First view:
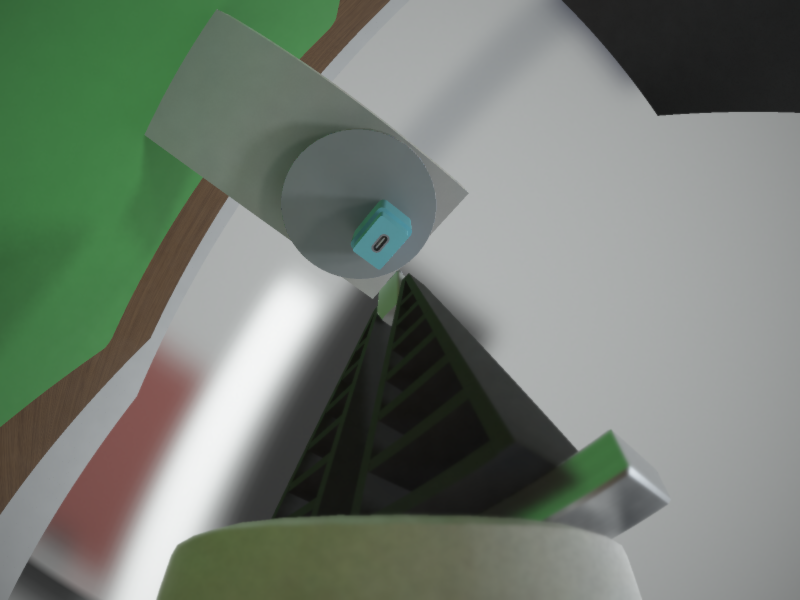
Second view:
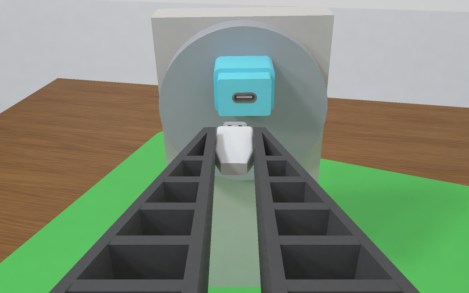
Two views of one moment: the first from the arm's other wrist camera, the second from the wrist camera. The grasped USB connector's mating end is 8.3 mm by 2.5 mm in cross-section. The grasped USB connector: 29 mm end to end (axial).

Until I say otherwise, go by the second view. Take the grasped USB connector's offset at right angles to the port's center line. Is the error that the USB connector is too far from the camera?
No
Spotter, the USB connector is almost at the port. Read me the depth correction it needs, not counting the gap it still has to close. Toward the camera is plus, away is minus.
-5.9 mm
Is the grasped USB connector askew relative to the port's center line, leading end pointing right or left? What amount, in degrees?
0 degrees
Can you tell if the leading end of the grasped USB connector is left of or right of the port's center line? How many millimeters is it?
3.8 mm left
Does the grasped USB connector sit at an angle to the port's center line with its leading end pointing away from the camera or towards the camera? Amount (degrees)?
0 degrees
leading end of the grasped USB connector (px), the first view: (394, 278)
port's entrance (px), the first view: (380, 243)
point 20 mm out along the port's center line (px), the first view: (378, 259)
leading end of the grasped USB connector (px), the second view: (235, 124)
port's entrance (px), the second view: (244, 97)
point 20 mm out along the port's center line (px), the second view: (245, 118)
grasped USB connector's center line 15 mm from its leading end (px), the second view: (234, 145)
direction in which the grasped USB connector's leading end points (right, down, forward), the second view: [0.01, -0.49, 0.87]
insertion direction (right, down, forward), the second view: [0.00, -0.49, 0.87]
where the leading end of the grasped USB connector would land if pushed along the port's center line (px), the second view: (235, 85)
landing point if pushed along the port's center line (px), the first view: (394, 244)
